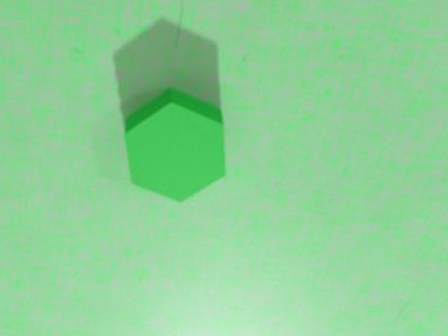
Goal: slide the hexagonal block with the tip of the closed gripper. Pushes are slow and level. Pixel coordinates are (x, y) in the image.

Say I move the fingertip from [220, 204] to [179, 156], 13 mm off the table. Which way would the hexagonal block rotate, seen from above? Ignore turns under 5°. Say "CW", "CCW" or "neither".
neither
